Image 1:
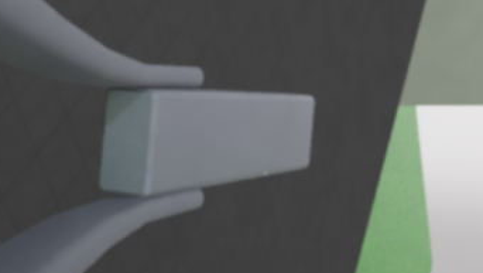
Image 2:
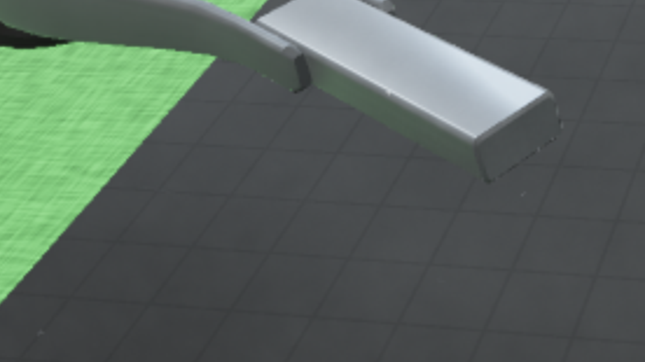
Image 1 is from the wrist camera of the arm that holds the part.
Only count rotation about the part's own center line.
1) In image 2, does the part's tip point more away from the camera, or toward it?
Toward
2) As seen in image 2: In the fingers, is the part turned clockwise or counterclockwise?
Counterclockwise
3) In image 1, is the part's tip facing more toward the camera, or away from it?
Away
